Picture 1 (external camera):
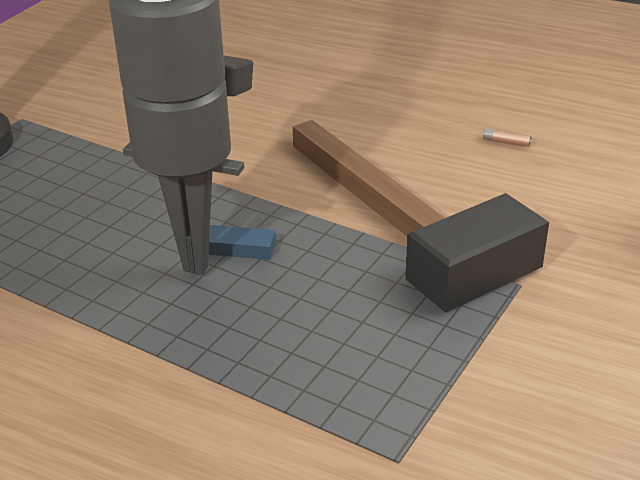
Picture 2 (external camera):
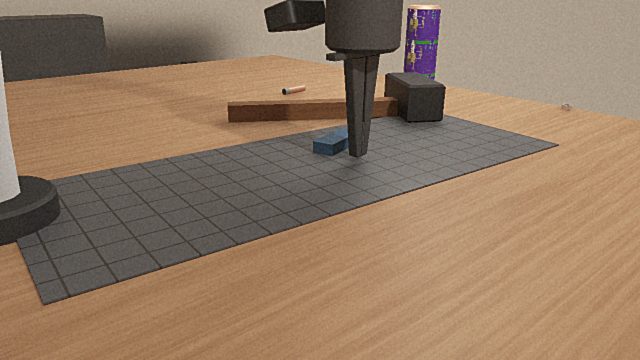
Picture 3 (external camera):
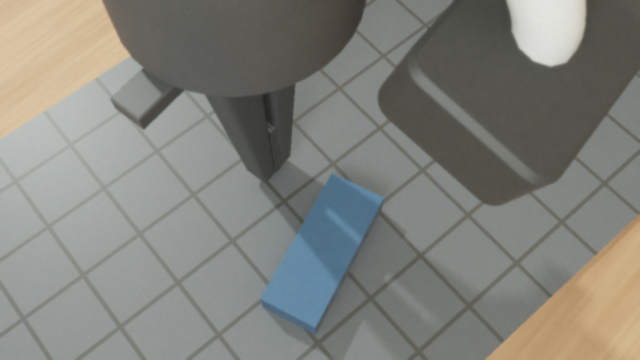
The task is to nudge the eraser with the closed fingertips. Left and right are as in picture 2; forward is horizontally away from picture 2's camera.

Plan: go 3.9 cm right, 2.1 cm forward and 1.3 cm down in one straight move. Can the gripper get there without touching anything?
No.
